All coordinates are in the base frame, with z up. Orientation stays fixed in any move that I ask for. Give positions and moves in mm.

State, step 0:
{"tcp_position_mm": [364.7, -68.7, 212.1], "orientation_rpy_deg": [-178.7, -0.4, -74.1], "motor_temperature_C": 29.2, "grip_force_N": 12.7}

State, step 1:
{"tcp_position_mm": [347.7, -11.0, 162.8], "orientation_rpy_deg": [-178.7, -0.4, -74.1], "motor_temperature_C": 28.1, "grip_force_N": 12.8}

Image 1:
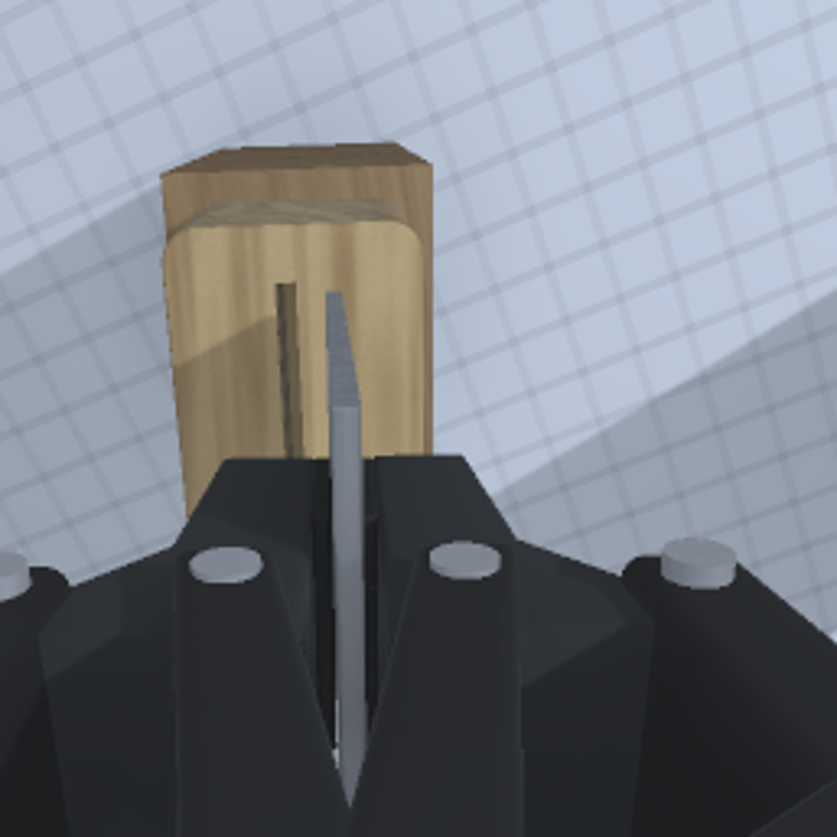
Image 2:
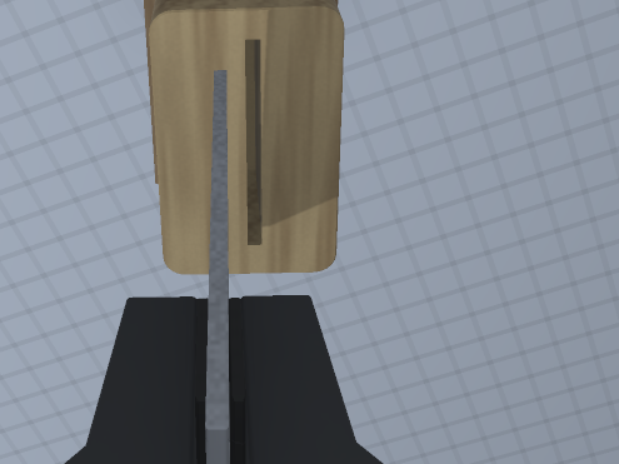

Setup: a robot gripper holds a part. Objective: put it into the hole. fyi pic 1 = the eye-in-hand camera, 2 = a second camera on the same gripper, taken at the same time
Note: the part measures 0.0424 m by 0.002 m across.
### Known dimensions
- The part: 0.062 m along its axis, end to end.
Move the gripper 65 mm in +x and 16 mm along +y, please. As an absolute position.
[412.7, 5.0, 162.8]
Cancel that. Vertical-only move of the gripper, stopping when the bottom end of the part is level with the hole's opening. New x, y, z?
[347.7, -11.0, 153.9]
